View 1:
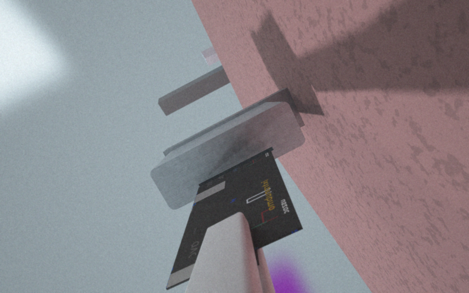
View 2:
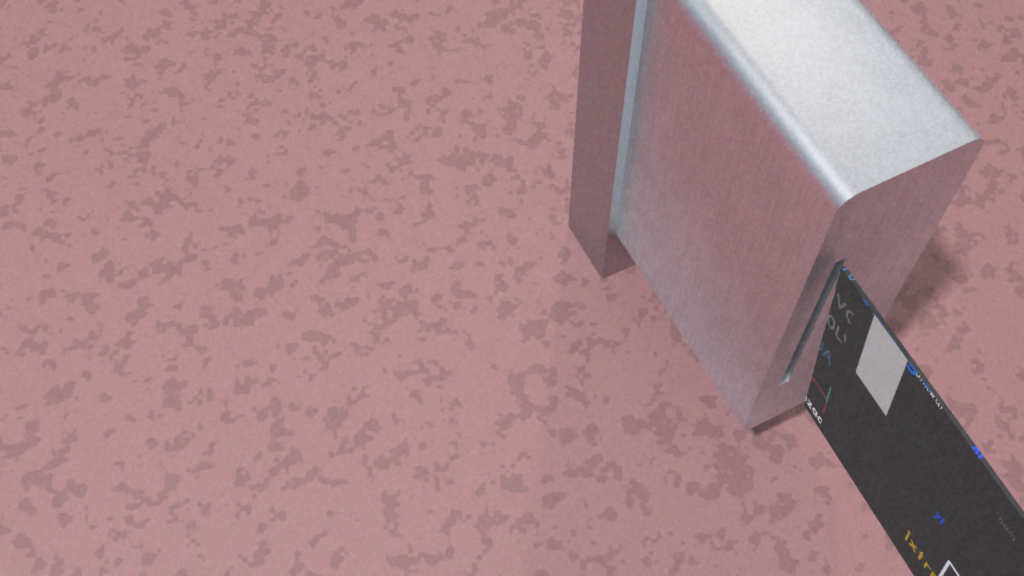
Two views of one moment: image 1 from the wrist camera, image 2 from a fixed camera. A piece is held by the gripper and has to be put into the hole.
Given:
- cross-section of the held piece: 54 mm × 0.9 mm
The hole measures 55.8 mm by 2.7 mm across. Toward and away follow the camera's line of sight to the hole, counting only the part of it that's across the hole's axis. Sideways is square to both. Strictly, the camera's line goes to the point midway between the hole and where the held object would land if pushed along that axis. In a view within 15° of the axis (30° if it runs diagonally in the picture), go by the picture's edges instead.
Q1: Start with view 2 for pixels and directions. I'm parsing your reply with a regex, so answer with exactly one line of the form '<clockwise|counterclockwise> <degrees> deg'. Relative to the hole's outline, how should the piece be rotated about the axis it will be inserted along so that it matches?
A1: clockwise 1.5 deg

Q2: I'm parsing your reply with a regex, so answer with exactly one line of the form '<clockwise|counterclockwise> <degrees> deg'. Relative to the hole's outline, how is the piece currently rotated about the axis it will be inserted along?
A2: counterclockwise 1.5 deg

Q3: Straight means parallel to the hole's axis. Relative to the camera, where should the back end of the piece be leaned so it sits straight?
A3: Away from the camera

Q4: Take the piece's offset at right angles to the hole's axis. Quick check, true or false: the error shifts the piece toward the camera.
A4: True

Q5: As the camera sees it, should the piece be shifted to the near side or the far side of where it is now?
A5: the far side
